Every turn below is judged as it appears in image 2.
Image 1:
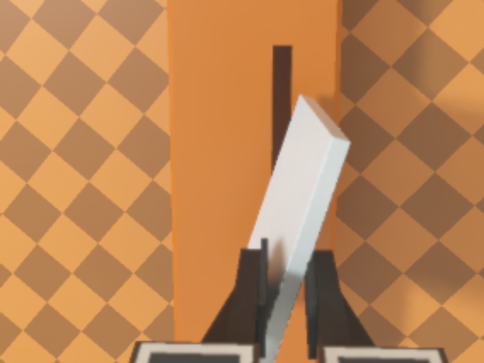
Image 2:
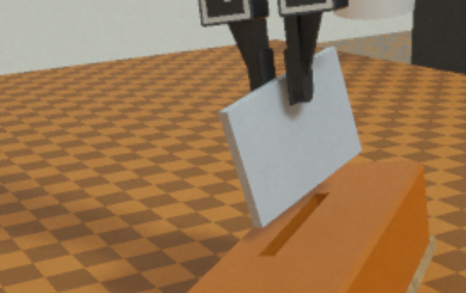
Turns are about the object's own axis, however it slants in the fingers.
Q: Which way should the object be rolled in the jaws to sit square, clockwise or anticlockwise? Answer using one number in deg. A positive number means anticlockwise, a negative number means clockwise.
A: 18
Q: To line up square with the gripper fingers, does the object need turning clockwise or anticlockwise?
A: Anticlockwise
